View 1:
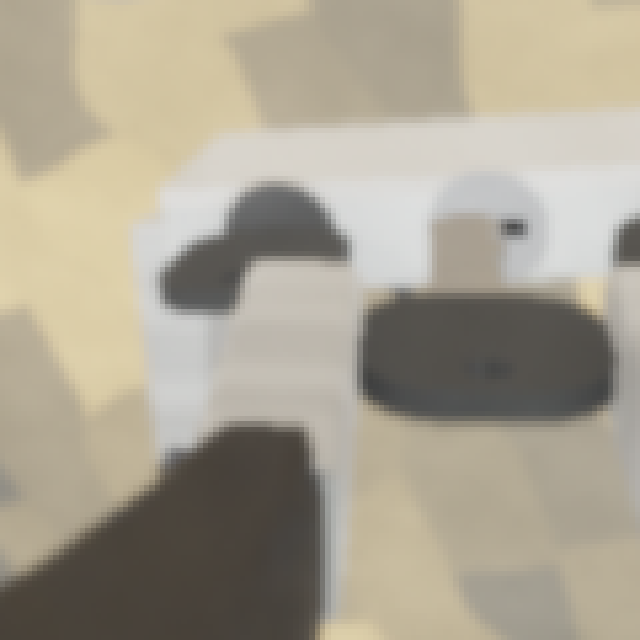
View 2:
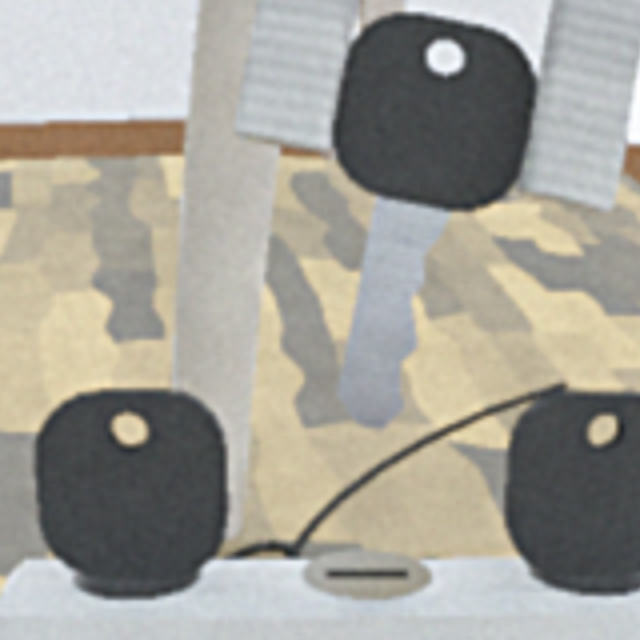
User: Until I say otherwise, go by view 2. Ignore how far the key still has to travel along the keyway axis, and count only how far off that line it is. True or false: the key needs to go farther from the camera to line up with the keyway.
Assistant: False
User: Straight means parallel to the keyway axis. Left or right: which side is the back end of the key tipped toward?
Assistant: Right
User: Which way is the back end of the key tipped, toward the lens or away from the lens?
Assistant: Away from the lens
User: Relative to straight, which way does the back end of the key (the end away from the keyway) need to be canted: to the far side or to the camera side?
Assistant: Camera side
